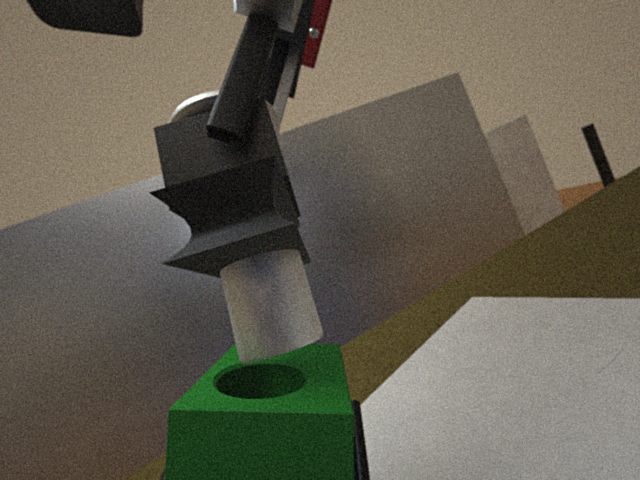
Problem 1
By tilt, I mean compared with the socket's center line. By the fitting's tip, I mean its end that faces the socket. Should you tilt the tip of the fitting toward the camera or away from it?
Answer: away
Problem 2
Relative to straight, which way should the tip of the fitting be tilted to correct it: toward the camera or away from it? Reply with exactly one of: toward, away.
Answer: away
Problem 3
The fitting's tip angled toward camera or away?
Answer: toward
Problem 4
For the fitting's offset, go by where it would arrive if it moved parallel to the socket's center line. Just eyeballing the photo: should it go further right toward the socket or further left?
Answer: It should go further left.
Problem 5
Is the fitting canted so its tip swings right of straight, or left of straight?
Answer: Right
